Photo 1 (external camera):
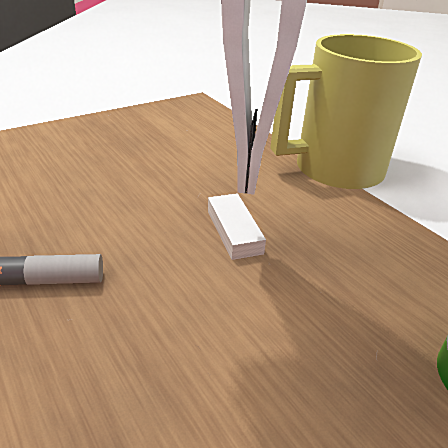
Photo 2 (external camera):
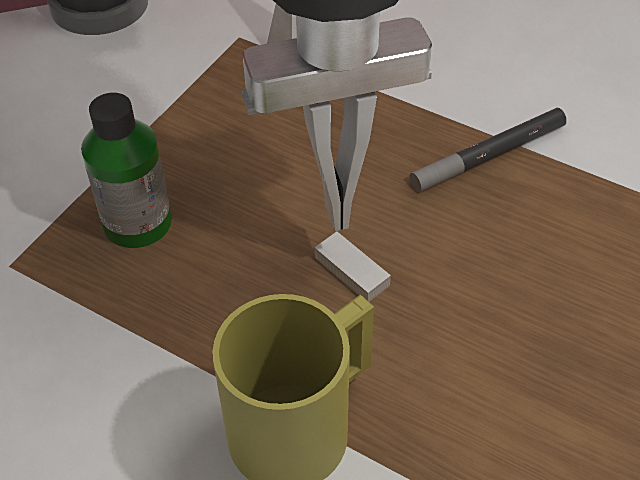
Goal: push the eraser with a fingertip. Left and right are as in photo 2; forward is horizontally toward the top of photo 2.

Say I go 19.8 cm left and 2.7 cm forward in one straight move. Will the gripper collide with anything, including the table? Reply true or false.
true
